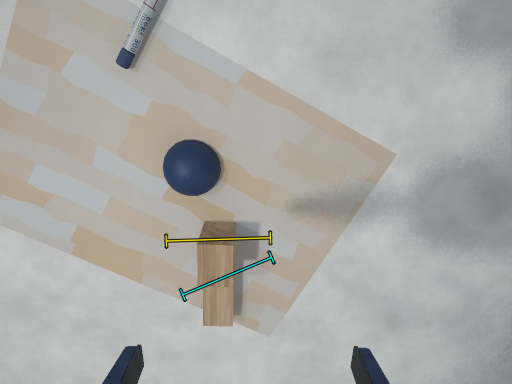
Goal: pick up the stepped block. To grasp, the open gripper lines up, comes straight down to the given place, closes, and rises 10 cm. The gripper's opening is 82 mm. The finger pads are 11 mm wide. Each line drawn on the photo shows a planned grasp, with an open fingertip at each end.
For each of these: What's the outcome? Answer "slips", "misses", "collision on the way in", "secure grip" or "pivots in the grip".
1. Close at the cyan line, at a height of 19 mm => slips
